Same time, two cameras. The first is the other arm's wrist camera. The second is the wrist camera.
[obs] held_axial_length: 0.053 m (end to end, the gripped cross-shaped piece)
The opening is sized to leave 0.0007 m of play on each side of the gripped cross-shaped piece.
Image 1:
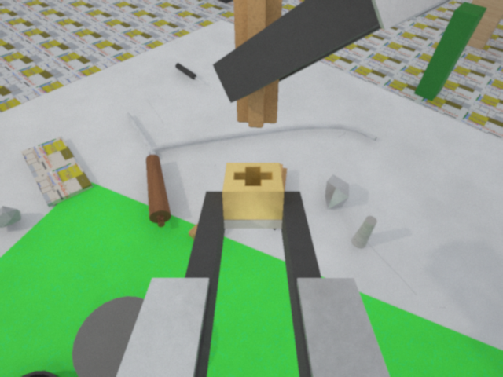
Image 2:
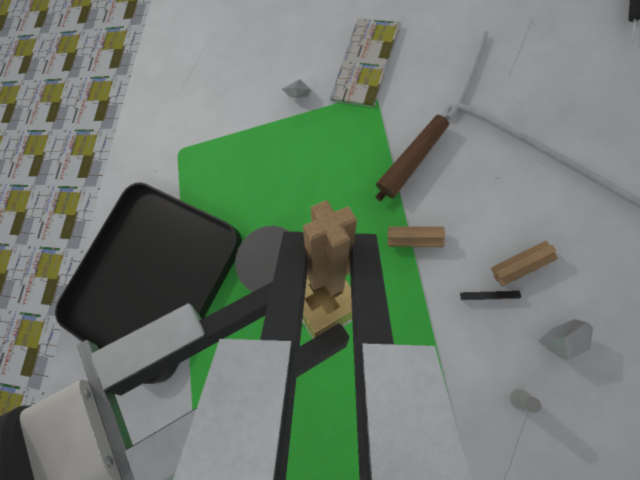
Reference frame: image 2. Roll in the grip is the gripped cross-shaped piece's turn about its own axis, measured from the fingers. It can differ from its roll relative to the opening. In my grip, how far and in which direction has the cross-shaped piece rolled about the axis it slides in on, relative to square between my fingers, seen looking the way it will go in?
28° counterclockwise

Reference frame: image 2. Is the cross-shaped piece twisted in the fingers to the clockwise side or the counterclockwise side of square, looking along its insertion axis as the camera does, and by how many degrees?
the counterclockwise side, 28 degrees

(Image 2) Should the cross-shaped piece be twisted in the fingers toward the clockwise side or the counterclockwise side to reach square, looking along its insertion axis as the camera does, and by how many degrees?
the clockwise side, 28 degrees

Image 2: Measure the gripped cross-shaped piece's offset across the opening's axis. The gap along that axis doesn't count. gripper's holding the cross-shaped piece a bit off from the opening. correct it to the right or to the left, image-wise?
to the left

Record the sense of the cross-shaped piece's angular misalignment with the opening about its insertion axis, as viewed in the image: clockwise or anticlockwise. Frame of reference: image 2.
clockwise

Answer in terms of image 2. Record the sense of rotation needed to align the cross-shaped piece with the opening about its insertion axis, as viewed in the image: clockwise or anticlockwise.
anticlockwise

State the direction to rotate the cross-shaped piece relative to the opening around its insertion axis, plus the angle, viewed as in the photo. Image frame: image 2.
counterclockwise, 5°

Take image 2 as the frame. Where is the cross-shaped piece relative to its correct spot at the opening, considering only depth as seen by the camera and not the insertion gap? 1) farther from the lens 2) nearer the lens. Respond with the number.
2
